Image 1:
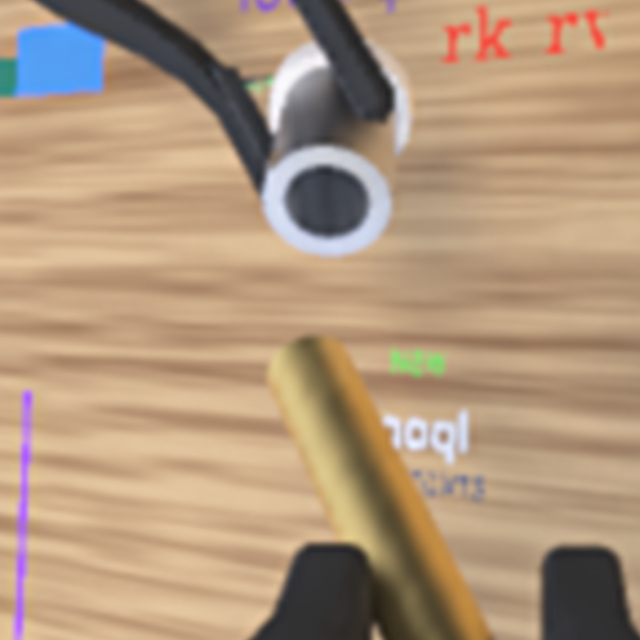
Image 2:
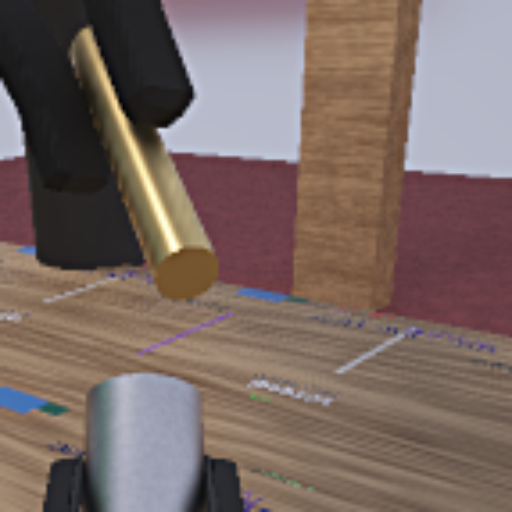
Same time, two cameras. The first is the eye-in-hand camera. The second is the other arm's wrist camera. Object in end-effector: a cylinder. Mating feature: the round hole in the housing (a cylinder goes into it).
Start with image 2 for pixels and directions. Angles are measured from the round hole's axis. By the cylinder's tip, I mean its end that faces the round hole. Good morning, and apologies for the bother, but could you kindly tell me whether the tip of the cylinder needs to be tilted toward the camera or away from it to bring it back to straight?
Away
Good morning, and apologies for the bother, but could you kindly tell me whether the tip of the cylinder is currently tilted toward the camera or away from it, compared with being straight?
Toward
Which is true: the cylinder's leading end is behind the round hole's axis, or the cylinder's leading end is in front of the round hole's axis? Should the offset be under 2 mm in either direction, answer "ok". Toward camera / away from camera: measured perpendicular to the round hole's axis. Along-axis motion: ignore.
behind
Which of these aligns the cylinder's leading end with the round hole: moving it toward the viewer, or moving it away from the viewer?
toward
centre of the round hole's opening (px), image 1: [326, 202]
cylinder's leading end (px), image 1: [309, 370]
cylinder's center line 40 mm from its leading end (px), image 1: [429, 623]
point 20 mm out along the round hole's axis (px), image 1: [311, 303]
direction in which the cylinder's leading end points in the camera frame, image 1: [-0.30, -0.58, 0.76]
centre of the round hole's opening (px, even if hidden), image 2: [143, 402]
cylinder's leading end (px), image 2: [187, 274]
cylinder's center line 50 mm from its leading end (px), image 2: [115, 103]
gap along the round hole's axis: 22.4 mm
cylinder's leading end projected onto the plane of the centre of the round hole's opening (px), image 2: [189, 416]
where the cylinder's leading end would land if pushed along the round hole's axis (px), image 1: [326, 254]
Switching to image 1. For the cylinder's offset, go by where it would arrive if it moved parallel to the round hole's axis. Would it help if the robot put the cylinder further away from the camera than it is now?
No
